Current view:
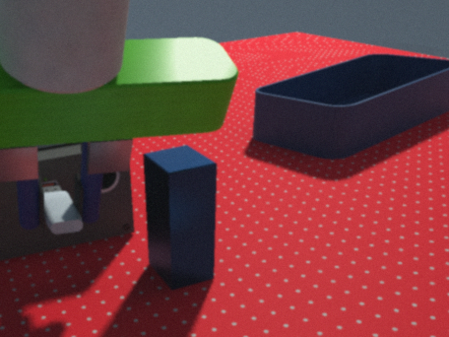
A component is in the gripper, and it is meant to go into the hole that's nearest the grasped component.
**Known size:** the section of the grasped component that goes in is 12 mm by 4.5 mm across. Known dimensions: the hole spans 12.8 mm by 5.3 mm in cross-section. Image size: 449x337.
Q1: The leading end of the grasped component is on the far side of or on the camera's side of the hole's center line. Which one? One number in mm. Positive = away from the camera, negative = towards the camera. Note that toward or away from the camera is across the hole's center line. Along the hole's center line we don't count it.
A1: -2.5
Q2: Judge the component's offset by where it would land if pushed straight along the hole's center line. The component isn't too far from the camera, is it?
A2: No, it isn't.
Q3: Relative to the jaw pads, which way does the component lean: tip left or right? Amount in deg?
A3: 2 degrees left
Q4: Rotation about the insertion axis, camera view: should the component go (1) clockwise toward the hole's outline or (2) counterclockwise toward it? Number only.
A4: 2
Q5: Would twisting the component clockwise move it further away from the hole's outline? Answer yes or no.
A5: Yes
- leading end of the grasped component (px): (49, 189)
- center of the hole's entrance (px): (46, 187)
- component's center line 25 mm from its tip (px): (57, 206)
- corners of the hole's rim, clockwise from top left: (35, 185), (56, 181), (57, 189), (37, 193)
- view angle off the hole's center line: 23 degrees
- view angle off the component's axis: 24 degrees
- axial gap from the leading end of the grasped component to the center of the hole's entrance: 10.9 mm
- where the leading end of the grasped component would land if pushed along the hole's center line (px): (46, 183)
